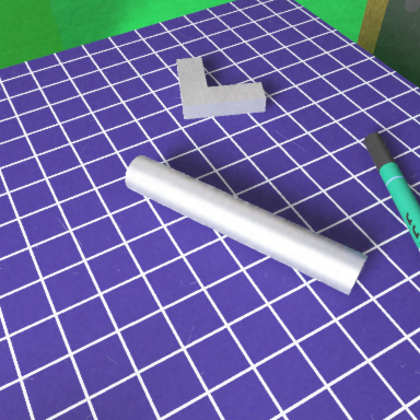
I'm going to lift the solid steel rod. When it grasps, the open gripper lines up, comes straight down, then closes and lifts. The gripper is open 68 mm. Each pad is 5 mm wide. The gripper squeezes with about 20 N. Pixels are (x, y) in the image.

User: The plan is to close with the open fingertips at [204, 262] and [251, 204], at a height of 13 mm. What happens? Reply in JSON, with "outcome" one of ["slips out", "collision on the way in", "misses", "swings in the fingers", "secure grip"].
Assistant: {"outcome": "secure grip"}
